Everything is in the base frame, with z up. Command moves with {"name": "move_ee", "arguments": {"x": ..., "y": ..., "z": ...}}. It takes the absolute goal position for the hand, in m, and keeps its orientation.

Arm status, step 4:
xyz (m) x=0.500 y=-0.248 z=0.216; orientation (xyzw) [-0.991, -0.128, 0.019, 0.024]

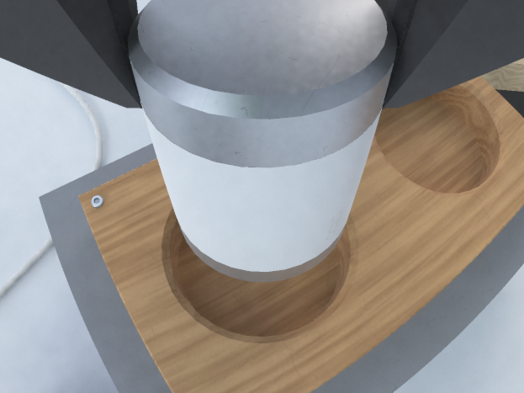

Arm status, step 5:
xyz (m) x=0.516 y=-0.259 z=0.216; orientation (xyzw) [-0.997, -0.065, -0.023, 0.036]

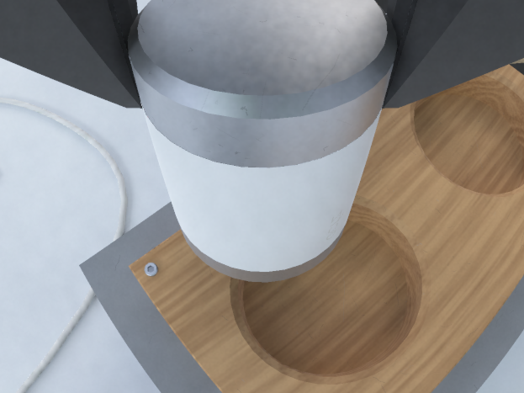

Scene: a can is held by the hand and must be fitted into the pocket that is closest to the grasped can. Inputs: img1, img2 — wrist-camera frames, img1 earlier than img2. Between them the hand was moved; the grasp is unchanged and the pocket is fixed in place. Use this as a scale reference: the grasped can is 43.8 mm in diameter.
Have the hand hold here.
{"name": "move_ee", "arguments": {"x": 0.516, "y": -0.259, "z": 0.216}}

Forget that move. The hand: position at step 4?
x=0.500 y=-0.248 z=0.216

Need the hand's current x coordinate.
0.516 m
